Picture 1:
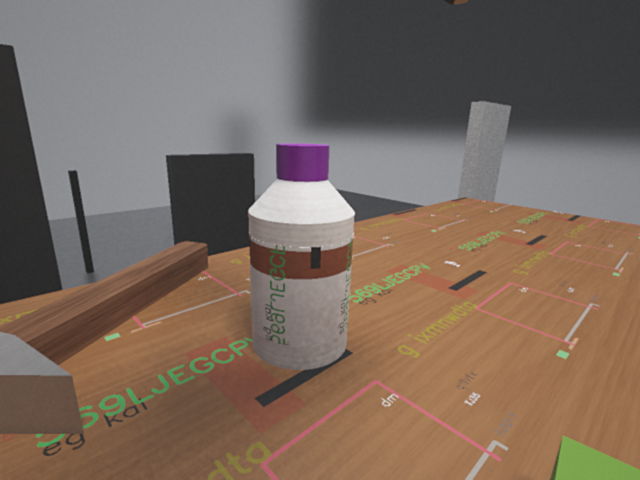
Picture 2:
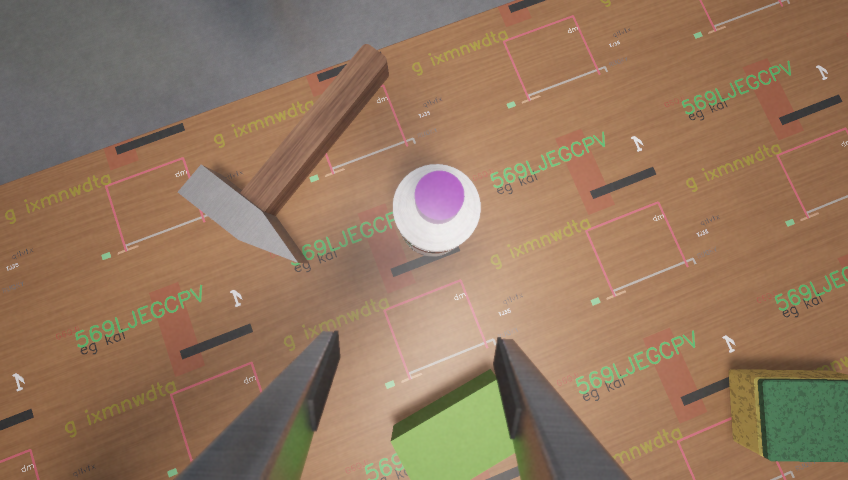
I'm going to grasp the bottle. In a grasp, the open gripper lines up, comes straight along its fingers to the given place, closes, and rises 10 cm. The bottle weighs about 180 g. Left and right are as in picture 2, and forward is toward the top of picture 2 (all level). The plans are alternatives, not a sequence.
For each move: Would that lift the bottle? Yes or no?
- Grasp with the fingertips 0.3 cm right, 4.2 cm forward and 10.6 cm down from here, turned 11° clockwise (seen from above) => No
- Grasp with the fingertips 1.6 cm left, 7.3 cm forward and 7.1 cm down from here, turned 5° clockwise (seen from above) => No
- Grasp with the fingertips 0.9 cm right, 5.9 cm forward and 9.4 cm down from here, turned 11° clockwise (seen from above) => Yes
